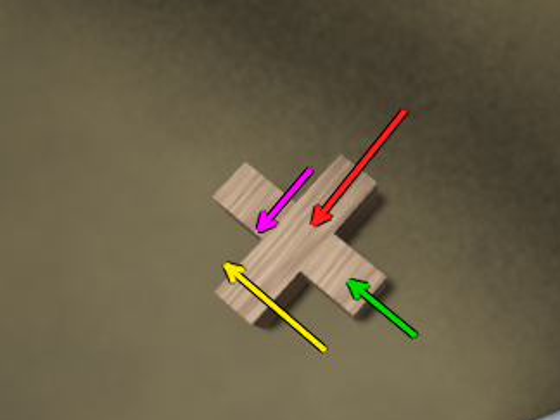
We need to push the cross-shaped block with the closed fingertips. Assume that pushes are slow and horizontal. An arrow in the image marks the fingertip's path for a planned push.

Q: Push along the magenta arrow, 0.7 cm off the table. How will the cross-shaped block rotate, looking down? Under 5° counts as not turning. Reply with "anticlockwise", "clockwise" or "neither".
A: anticlockwise
